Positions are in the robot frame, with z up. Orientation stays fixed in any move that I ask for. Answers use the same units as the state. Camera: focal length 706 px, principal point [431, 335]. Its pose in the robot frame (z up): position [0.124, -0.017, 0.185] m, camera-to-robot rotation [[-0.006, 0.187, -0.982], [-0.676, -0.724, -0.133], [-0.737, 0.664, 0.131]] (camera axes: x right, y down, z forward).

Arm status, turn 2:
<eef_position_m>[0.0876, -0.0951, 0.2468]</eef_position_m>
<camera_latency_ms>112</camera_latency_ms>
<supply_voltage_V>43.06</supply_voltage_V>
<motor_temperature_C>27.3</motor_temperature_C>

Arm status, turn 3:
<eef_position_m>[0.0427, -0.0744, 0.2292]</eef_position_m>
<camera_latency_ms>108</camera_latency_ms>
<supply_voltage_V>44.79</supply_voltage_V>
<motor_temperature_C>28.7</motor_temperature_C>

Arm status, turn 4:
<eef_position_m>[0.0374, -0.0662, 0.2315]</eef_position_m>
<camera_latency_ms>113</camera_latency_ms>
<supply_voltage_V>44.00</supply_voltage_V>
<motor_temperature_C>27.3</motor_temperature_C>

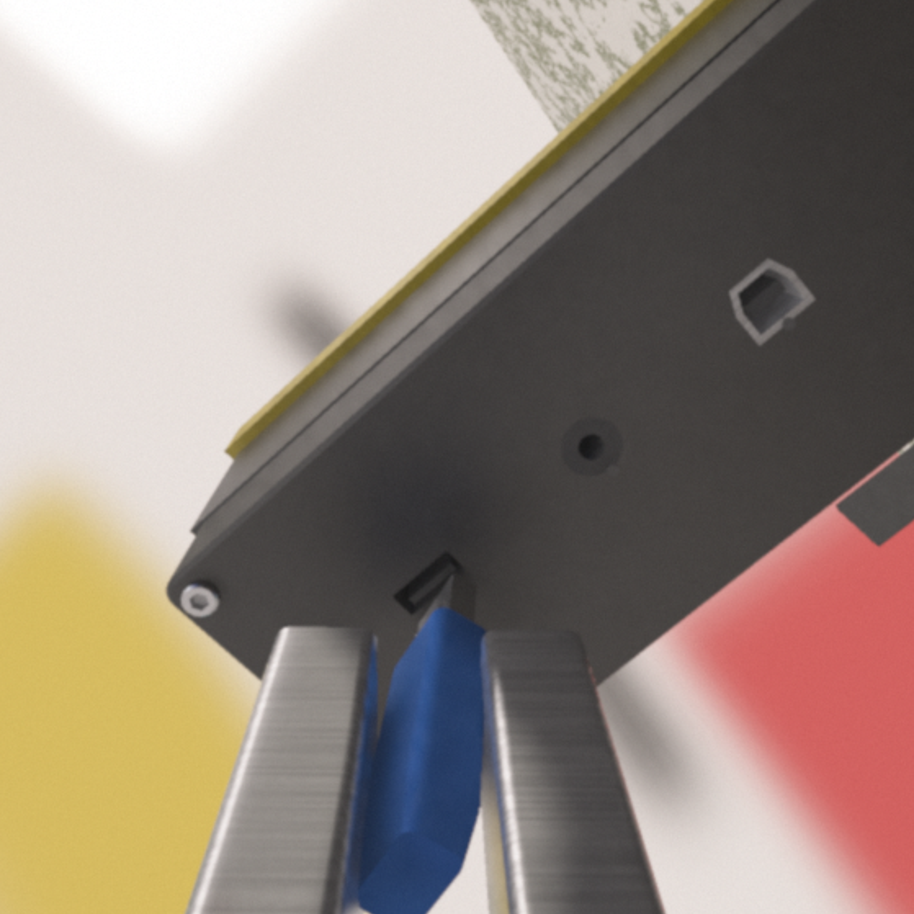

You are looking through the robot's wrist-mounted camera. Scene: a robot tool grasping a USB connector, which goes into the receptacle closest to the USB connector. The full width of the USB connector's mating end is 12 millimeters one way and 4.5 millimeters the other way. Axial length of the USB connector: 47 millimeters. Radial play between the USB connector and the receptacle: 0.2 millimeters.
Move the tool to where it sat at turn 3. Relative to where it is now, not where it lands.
[0.0053, -0.0082, -0.0023]
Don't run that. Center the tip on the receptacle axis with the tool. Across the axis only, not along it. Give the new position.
[0.0376, -0.0616, 0.2314]
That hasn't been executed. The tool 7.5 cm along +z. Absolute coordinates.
[0.0374, -0.0662, 0.3065]
